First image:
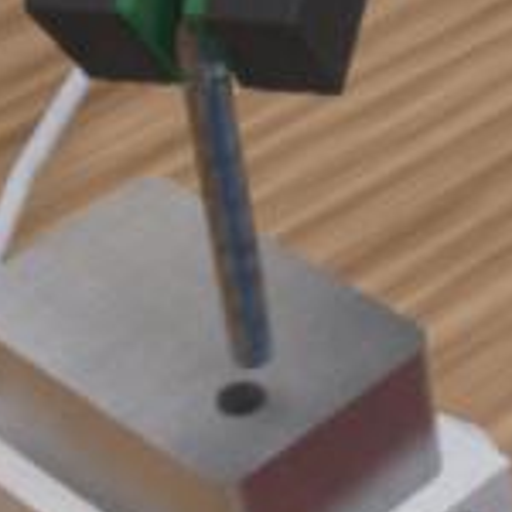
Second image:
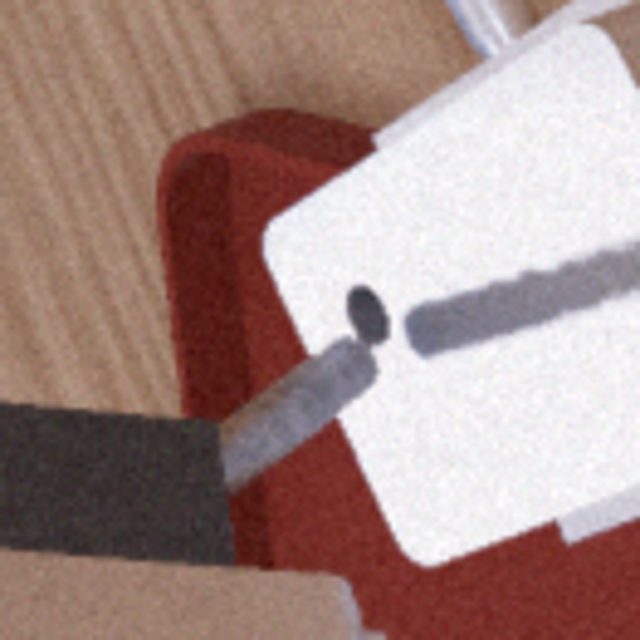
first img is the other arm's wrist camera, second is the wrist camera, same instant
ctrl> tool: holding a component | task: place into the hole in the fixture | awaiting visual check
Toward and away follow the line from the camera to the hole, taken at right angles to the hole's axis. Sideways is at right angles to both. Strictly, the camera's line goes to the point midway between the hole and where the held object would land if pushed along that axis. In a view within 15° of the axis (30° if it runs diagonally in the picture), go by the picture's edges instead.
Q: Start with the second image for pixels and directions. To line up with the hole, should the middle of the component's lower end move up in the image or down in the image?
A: up
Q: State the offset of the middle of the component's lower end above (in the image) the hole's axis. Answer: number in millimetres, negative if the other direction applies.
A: -3
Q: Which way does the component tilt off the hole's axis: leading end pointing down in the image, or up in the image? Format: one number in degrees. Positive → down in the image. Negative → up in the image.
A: -9
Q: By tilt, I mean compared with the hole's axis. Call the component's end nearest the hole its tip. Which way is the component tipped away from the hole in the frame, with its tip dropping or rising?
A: rising
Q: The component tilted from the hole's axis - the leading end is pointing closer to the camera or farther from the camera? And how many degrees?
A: farther, 13°
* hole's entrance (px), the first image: (241, 398)
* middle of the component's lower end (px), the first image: (254, 360)
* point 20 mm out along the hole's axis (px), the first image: (206, 226)
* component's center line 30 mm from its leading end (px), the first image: (200, 46)
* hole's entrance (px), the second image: (367, 316)
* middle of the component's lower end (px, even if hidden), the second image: (357, 360)
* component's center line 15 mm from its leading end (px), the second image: (228, 458)
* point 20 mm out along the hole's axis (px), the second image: (135, 415)
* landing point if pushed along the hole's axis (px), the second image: (386, 347)
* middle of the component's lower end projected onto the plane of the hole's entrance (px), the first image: (258, 382)
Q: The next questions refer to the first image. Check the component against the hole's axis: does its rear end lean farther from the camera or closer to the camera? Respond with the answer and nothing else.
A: farther
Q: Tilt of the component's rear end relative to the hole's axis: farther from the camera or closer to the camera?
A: farther
